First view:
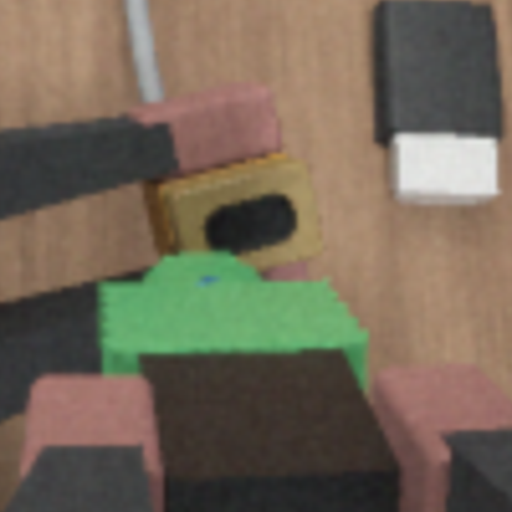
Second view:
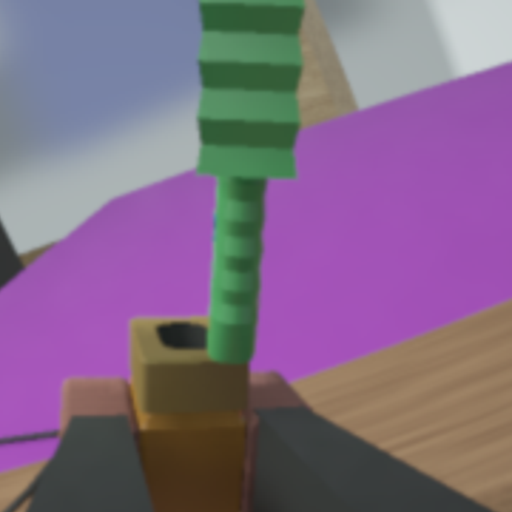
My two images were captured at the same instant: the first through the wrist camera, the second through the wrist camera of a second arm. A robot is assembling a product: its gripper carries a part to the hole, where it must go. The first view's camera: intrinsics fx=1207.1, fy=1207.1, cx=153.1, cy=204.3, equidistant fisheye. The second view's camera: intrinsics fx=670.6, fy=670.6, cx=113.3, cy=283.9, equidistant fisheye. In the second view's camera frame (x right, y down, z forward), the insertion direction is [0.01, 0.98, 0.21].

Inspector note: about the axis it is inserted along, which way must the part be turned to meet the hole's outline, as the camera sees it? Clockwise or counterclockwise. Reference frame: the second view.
counterclockwise
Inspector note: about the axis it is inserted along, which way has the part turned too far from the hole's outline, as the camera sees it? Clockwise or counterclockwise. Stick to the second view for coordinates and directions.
clockwise
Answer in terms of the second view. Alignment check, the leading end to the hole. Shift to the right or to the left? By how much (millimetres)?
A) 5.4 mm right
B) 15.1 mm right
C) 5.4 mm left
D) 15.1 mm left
C
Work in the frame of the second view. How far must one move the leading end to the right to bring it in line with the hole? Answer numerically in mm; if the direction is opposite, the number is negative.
-5.4
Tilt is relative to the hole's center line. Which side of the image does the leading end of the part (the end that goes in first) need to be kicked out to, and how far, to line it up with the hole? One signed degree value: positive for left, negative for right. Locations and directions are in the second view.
-2°
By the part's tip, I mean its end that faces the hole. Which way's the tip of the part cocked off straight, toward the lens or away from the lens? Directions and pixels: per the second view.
Away
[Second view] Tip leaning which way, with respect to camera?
Away from the camera.
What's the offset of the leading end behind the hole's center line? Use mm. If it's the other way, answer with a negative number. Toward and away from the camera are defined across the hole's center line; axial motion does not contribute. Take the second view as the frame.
-7.2
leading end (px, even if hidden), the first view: (198, 273)
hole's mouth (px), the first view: (250, 225)
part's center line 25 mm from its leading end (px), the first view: (219, 332)
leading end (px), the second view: (231, 342)
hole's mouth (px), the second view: (184, 335)
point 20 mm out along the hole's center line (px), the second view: (186, 170)
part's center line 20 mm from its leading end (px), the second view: (241, 164)
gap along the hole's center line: 1.4 mm
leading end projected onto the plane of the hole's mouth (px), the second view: (230, 354)
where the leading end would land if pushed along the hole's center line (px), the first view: (195, 271)
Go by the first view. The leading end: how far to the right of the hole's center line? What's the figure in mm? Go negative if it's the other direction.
-7.1
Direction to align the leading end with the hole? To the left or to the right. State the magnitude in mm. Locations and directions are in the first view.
7.1 mm right
